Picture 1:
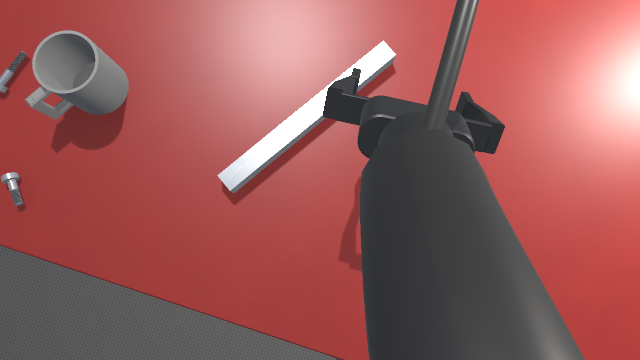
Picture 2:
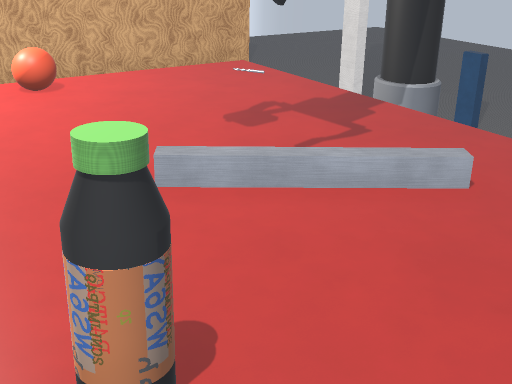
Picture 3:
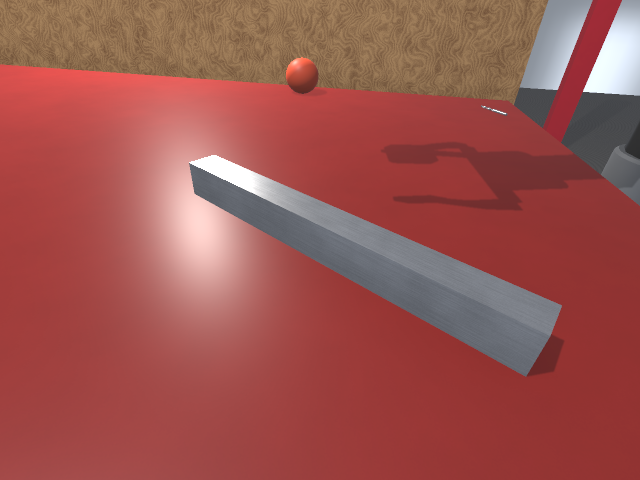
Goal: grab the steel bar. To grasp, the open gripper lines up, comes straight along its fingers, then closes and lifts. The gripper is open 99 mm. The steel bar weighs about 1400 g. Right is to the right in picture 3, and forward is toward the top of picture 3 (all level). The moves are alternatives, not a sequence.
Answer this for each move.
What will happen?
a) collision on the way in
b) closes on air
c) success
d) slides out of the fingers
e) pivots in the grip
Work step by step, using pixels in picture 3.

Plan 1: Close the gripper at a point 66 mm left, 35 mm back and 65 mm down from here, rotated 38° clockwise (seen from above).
Open fingertips: (156, 105) and (275, 84)
Their height above the table: 85 mm
Way in: clear.
Between the pads: nothing. They close 62 mm short of it.
Answer: b

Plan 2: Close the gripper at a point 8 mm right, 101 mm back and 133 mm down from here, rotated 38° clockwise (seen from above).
Open fingertips: (271, 264) and (369, 204)
Their height above the table: 17 mm
Way in: clear.
The fingers overlap it by 21 mm from their tips.
Width at the pads: 24 mm
Once gripped, the pads press on it head-on.
Weight: about 1400 g
Center of mass: (324, 233)
The pads can hold that.
Answer: c

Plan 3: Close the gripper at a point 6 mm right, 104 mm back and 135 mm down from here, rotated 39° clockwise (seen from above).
Open fingertips: (266, 269) and (369, 209)
Their height above the table: 15 mm
Way in: clear.
The fingers overlap it by 23 mm from their tips.
Width at the pads: 24 mm
Once gripped, the pads press on it head-on.
Weight: about 1400 g
Center of mass: (324, 233)
The pads can hold that.
Answer: c
